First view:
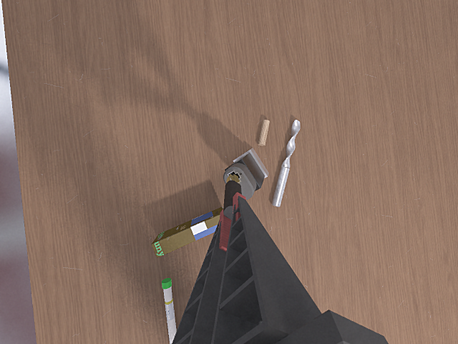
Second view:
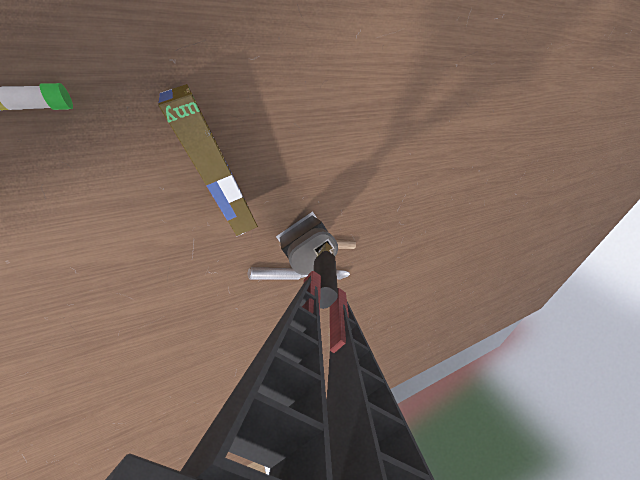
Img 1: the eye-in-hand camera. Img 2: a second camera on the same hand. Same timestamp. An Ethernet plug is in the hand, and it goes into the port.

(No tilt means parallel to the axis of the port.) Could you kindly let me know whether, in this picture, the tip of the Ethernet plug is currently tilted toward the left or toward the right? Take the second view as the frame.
The tip is tilted toward the right.
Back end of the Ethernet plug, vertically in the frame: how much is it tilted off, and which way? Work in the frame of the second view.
14°, down
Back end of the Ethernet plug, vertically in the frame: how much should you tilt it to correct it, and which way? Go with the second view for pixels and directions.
14°, up
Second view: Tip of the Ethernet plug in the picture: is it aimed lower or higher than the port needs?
higher
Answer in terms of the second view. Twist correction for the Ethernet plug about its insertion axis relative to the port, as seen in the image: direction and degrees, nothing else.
clockwise 20°
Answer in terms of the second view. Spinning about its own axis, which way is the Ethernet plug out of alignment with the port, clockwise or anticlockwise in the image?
It's out anticlockwise.
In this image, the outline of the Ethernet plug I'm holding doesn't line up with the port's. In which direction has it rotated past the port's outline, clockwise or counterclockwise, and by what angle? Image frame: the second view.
Counterclockwise, 20°.
